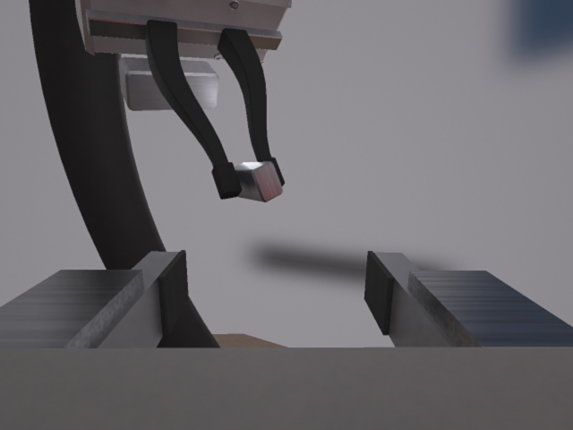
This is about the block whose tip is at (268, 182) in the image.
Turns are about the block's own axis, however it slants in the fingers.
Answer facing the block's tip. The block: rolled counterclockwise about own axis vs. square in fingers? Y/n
yes
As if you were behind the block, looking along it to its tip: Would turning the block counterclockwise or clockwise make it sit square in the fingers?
counterclockwise
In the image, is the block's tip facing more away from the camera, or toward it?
toward
